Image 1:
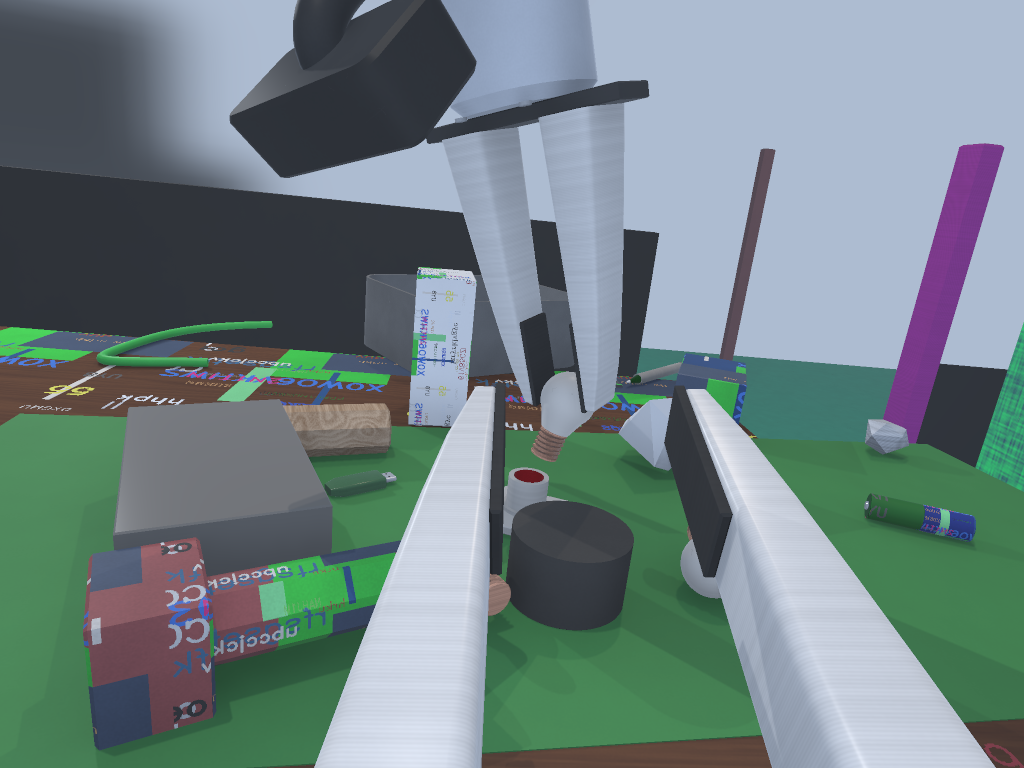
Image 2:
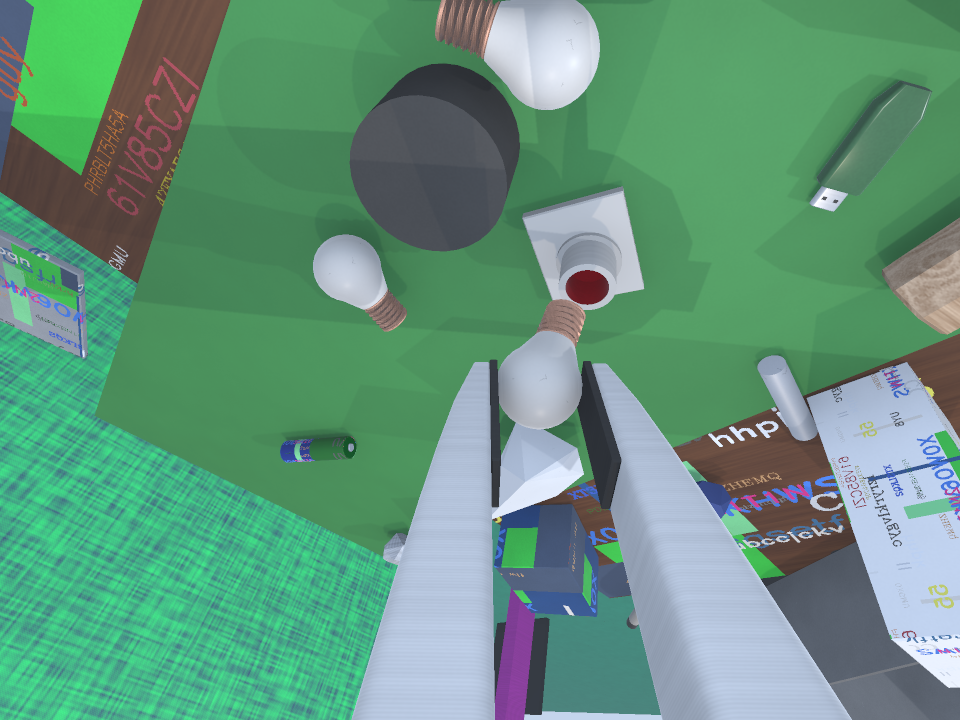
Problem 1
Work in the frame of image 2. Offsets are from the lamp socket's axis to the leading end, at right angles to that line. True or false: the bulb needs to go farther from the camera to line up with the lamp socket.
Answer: False
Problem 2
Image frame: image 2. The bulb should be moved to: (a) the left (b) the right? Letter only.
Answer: b
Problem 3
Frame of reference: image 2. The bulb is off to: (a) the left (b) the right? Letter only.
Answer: a
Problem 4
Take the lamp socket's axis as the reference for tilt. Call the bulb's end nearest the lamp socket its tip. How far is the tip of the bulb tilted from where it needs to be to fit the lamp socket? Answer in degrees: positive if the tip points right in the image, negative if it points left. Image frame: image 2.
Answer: +12°
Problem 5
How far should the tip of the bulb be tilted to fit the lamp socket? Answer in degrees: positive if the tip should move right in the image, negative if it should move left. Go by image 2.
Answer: -12°
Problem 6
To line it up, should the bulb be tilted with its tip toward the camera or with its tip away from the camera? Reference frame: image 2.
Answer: Tilt it 12° with its tip away from the camera.
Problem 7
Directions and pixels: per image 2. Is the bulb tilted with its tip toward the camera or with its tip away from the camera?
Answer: It's tilted 12° with its tip toward the camera.
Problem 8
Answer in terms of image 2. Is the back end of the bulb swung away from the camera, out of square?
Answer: Yes
